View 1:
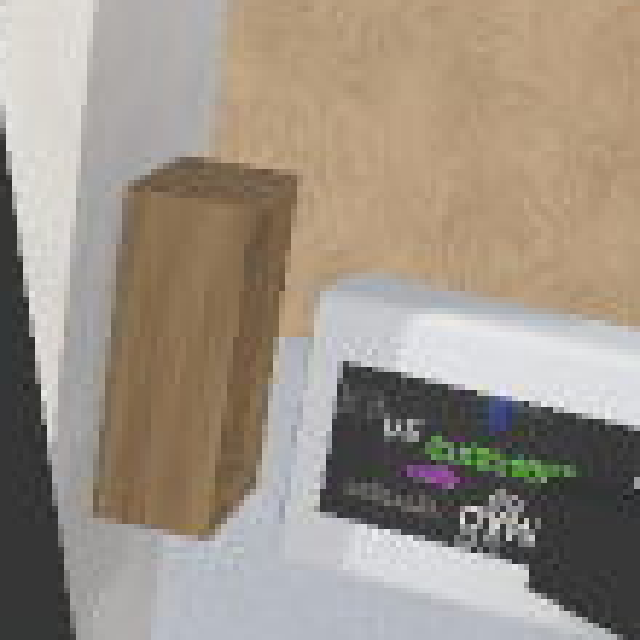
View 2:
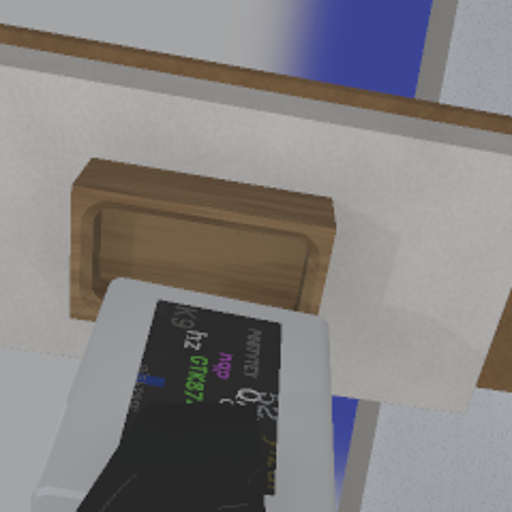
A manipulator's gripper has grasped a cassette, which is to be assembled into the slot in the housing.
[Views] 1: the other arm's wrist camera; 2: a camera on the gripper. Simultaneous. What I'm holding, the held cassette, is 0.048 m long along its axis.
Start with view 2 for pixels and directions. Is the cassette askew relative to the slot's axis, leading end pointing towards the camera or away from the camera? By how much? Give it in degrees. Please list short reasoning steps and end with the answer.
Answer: Leading end at (215, 336)
10 mm back along its center line: (209, 371)
If it were straight, that would be at (210, 365)
The difference has a component of 6.2 px away from the camera
At about 5.3 px/mm, that's 6.2 / 5.3 = 1.2 mm
Its back end leans asin(1.2 / 10) = 7° that way, so its leading end points towards the camera
So: Towards, 7°
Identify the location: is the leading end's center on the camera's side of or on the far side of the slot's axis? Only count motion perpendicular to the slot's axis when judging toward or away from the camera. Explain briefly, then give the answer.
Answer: View 2: leading end at (215, 336), slot at (198, 275)
View 1: leading end at (315, 415), slot at (254, 356)
Let g be the gap along the axis, d the offset away from view 2's camera, and s the offset to the right in view 2
s ≈ 4.9 mm
In view 2 it looks 9.3 mm out along the axis: 0.42 g + 0.91 d - 0.04 s = 9.3
In view 1 it looks 9.4 mm out along the axis: 0.98 g - 0.21 d + 0.05 s = 9.4
Solving: g = 10.5 mm, d = 5.6 mm
So: Far side
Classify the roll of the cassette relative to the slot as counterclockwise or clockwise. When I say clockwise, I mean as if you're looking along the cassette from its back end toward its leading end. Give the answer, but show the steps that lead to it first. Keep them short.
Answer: Across its leading end, its midline runs from (110, 316) to (316, 355)
Matched to the slot, that would run from (110, 320) to (317, 351)
So it's rolled about 3° clockwise
So: Clockwise
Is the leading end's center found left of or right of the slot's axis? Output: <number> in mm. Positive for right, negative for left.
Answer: 4.9
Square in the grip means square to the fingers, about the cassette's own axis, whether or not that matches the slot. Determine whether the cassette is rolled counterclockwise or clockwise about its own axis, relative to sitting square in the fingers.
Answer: Clockwise
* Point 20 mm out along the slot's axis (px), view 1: (400, 384)
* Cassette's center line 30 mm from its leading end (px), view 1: (540, 468)
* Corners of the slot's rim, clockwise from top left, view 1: (254, 229), (289, 204), (254, 469), (218, 508)
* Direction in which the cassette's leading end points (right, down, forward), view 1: [-0.88, -0.24, 0.40]
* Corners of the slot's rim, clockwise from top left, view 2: (92, 209), (312, 245), (294, 335), (88, 304)
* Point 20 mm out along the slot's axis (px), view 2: (186, 327)
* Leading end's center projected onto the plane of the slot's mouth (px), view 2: (219, 308)
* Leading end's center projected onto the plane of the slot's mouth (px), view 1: (238, 399)
